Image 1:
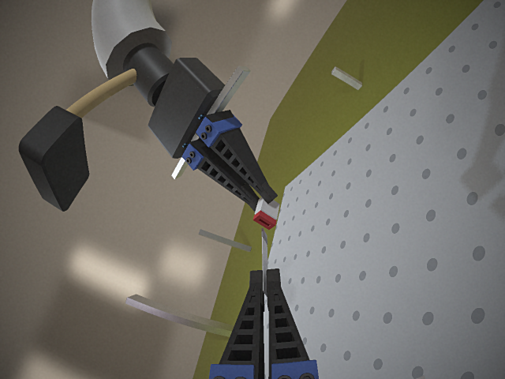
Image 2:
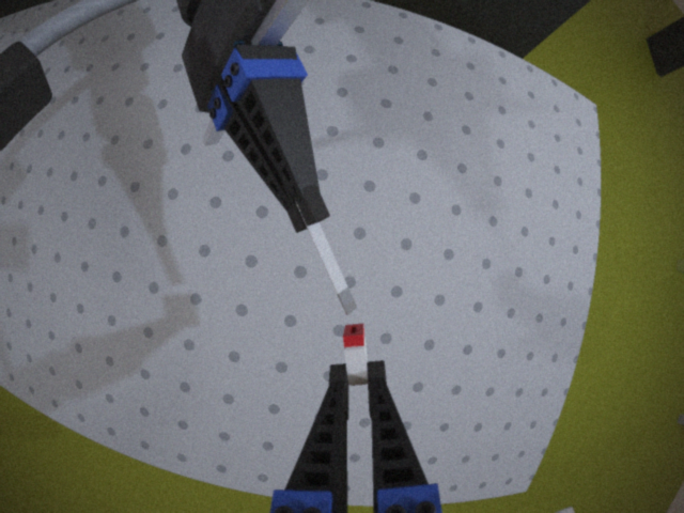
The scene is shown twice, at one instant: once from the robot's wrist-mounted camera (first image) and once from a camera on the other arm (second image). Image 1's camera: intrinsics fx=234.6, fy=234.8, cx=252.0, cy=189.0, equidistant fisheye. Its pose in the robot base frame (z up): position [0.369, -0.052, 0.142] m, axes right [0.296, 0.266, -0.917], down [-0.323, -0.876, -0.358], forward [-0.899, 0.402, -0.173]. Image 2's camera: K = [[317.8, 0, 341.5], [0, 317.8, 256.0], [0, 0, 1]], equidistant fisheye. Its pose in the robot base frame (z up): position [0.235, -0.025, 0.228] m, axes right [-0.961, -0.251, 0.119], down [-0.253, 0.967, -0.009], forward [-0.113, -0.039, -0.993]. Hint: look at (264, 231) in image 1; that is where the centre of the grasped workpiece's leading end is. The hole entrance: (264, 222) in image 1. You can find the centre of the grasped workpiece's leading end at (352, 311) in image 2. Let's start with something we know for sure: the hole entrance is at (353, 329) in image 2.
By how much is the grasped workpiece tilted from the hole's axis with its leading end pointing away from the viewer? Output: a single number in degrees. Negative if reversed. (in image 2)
-2.4
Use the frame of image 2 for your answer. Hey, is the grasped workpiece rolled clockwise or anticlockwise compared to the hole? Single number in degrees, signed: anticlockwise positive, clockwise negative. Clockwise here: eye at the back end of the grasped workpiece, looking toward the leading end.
-29.5
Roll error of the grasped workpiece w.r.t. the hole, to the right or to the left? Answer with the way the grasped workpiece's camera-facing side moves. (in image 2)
Left
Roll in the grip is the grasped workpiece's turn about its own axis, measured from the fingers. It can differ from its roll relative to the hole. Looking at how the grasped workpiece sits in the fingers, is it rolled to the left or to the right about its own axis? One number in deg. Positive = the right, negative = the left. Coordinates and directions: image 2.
16.2
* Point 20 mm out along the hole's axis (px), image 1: (258, 244)
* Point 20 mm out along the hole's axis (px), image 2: (348, 284)
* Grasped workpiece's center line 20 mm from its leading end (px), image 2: (332, 269)
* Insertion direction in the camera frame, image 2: [0.12, 0.99, 0.09]
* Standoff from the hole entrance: 7.6 mm
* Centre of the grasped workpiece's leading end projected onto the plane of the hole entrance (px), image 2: (353, 328)
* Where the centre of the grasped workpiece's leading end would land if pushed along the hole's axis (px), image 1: (266, 224)
